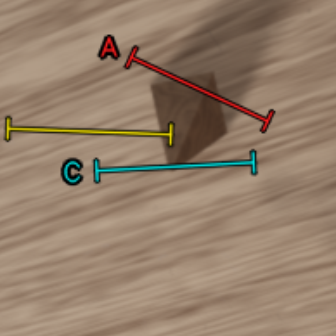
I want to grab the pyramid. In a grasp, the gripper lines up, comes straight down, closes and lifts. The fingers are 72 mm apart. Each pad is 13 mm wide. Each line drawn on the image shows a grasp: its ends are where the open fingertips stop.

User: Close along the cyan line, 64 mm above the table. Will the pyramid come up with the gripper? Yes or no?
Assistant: Yes
